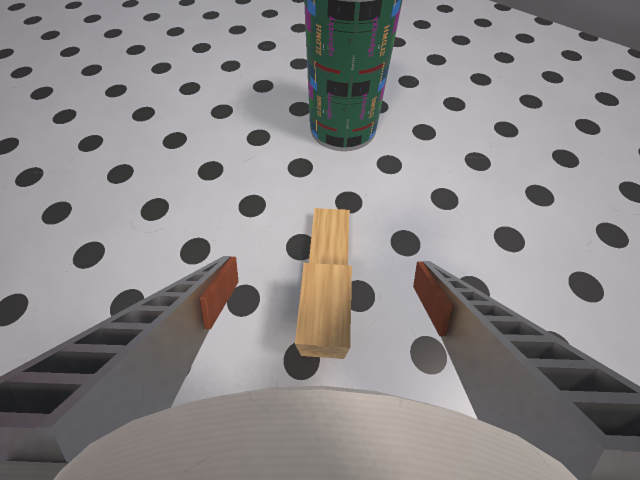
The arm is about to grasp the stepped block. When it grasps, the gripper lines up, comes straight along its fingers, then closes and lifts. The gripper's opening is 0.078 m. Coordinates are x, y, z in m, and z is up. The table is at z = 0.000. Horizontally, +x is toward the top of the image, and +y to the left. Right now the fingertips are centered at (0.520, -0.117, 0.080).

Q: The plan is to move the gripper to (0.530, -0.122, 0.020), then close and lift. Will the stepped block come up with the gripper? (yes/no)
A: yes

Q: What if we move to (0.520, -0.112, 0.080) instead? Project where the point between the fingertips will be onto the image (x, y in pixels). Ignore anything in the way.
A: (314, 271)

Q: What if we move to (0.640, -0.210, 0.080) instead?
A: (468, 97)
